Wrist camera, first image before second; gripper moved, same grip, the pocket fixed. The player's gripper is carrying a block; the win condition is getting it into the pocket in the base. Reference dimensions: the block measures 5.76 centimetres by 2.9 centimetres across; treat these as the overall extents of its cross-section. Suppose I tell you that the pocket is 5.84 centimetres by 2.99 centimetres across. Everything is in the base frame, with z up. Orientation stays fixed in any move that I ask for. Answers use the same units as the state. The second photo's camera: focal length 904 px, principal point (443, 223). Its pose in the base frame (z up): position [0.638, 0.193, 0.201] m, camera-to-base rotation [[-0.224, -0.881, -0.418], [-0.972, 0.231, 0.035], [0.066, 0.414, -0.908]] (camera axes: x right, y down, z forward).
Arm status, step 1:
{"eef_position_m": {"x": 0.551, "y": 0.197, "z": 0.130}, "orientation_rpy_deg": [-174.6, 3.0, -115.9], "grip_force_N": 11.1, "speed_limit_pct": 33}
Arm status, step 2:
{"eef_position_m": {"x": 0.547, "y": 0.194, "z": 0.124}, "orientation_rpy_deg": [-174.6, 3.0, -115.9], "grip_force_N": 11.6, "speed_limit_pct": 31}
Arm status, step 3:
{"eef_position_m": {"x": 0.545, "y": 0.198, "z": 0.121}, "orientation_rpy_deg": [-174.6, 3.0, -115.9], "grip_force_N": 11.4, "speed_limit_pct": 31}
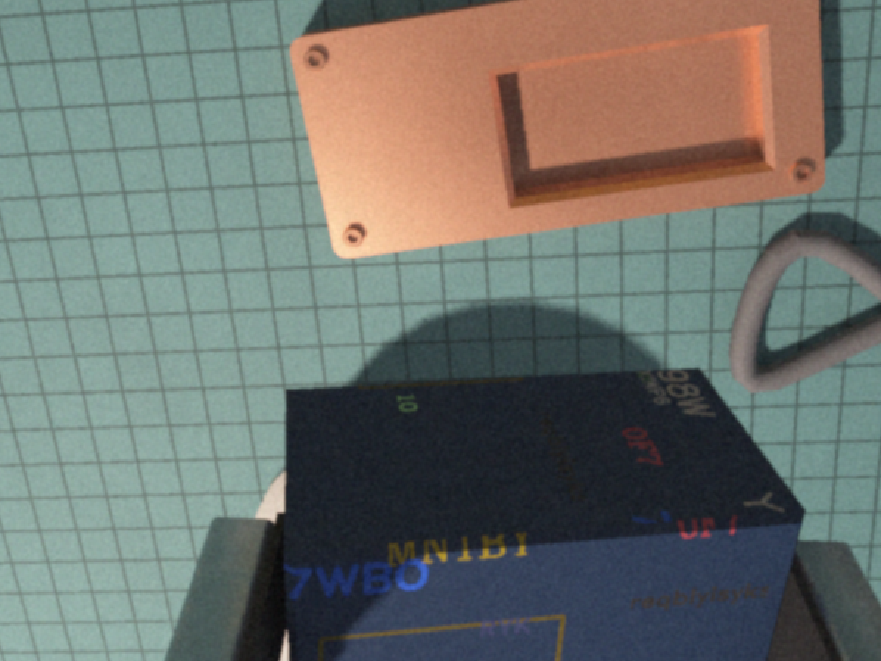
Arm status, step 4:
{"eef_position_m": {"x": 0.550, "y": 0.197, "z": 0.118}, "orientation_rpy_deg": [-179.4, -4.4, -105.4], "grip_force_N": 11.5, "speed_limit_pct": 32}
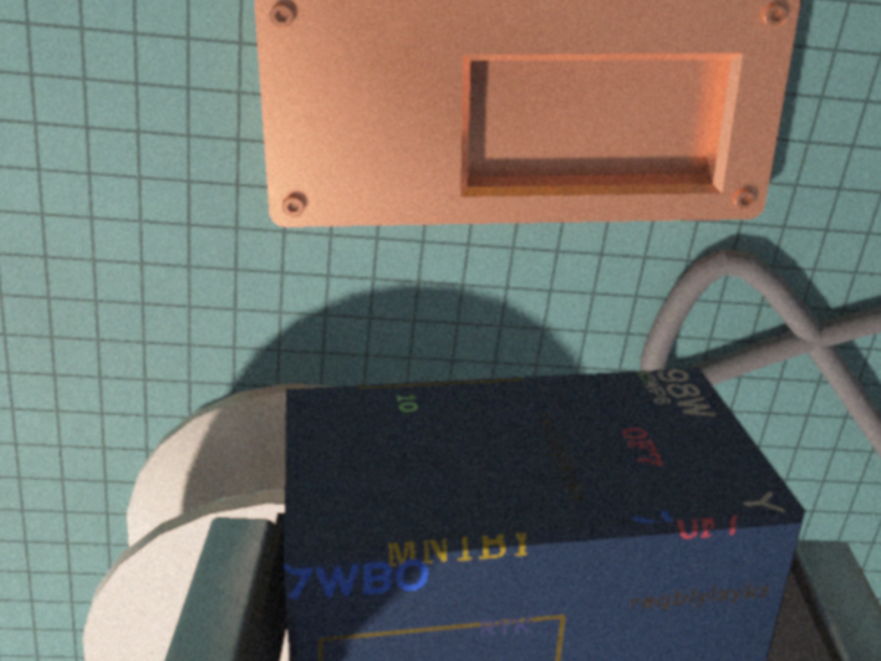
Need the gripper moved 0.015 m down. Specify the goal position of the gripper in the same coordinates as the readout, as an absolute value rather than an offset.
{"x": 0.550, "y": 0.197, "z": 0.103}
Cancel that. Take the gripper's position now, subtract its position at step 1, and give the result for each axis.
{"x": -0.001, "y": 0.000, "z": -0.012}
